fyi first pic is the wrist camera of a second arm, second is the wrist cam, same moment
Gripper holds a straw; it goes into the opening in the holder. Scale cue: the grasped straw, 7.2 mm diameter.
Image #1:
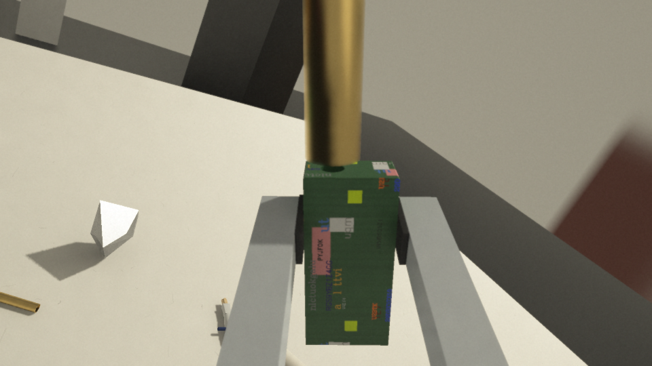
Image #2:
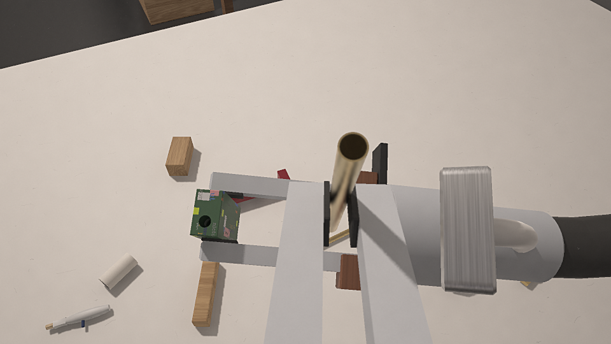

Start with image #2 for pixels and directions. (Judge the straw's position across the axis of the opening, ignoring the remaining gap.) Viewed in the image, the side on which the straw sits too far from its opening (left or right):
Right
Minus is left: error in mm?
79.4 mm
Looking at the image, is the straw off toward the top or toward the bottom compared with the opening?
It's off toward the bottom of the image.
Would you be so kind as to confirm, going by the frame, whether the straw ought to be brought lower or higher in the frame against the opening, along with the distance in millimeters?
Higher, 7.1 mm
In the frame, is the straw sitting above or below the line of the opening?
Below
